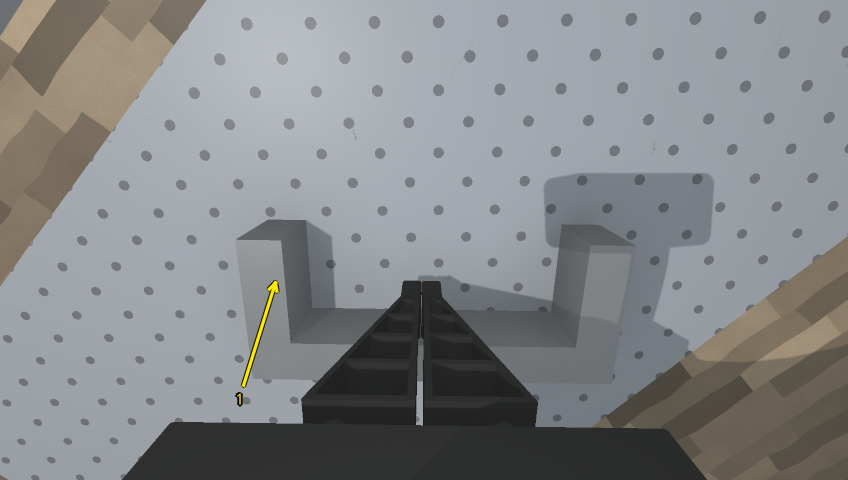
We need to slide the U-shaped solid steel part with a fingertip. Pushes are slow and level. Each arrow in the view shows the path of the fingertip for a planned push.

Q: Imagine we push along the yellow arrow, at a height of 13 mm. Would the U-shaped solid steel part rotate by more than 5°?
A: Yes
